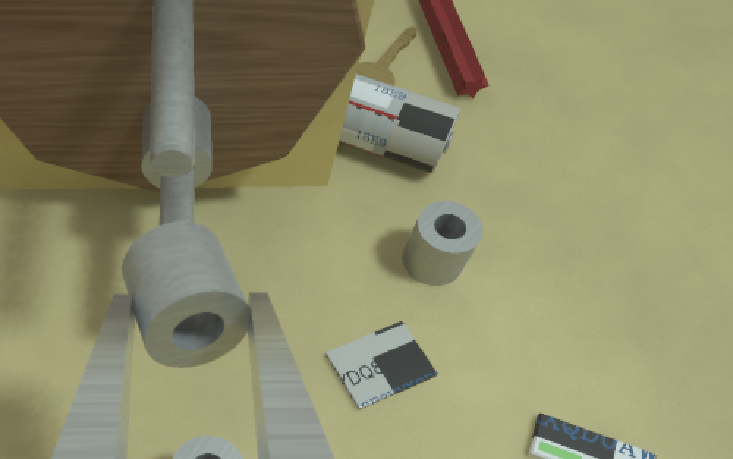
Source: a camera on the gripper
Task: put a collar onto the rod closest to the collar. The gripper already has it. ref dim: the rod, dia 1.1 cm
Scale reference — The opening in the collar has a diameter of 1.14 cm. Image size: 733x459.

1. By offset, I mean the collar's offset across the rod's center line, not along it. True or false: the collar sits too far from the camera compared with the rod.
True
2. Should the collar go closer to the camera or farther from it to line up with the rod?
Closer
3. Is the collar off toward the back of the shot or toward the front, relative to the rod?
Toward the back
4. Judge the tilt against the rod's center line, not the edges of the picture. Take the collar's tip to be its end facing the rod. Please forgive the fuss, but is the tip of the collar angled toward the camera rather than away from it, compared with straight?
No
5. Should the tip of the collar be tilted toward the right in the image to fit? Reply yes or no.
yes
